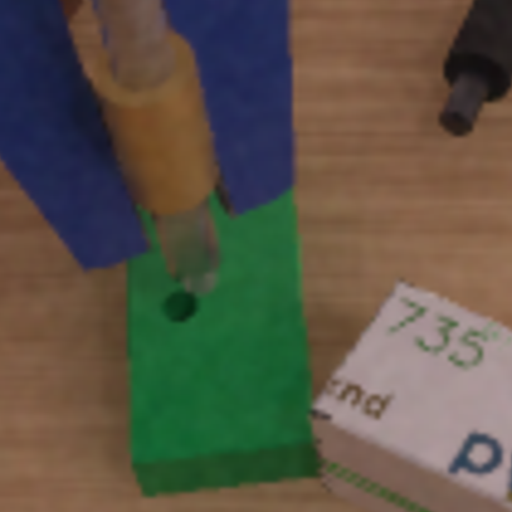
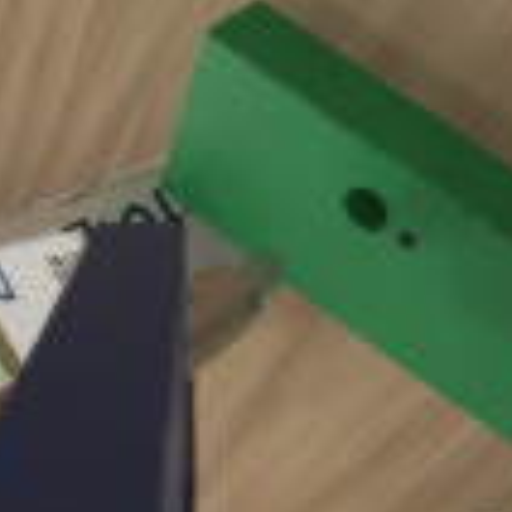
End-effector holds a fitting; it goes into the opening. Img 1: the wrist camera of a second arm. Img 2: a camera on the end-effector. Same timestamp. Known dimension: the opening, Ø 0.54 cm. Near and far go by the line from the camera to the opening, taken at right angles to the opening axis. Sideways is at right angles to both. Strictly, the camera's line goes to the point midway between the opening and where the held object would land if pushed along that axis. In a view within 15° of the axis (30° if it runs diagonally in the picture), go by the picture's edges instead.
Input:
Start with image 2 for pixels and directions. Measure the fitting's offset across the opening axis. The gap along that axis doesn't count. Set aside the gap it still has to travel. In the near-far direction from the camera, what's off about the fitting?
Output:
It's too far from the camera.

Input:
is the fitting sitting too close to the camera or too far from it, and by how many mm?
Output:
too far from the camera, 5.3 mm
